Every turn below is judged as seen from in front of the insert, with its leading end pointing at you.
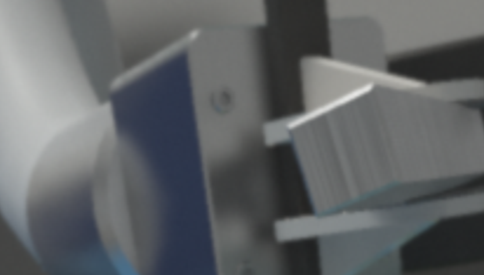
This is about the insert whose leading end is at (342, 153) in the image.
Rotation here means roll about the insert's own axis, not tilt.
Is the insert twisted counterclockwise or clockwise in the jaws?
Counterclockwise
